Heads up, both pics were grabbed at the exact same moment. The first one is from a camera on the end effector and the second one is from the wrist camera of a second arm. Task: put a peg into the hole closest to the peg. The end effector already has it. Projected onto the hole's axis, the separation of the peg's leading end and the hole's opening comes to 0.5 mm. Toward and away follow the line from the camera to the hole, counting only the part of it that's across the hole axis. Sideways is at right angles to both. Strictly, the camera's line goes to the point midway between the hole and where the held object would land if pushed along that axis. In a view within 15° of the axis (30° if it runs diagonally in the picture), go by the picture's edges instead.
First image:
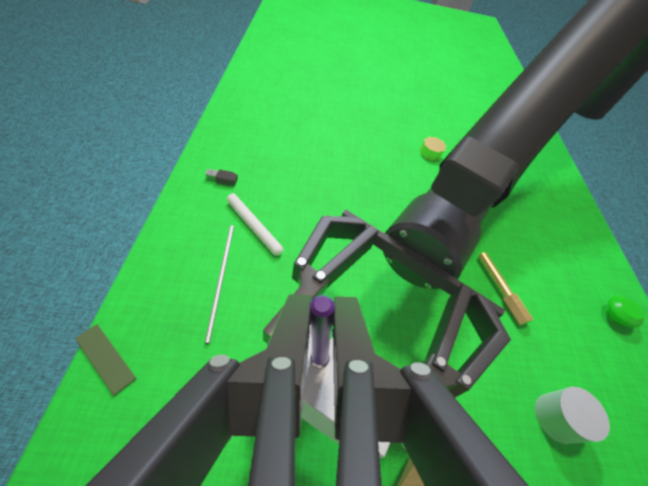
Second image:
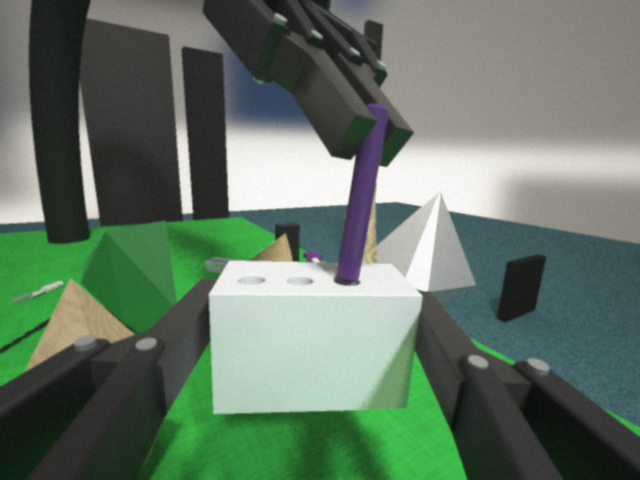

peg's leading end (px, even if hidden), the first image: (320, 357)
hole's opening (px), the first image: (320, 358)
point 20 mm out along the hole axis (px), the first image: (325, 345)
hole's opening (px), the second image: (346, 280)
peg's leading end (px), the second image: (347, 279)
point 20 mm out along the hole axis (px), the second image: (350, 227)
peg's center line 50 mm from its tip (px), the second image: (371, 139)
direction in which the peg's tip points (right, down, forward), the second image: [-0.14, 0.97, 0.20]
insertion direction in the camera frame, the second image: [-0.05, 0.97, 0.24]
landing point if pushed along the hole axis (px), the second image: (347, 280)
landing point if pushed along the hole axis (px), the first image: (320, 357)
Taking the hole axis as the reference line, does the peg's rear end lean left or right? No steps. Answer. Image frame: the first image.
left
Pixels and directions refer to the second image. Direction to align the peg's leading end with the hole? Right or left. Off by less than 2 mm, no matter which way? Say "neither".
neither
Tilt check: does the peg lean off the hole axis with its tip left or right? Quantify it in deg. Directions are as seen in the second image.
left, 5°
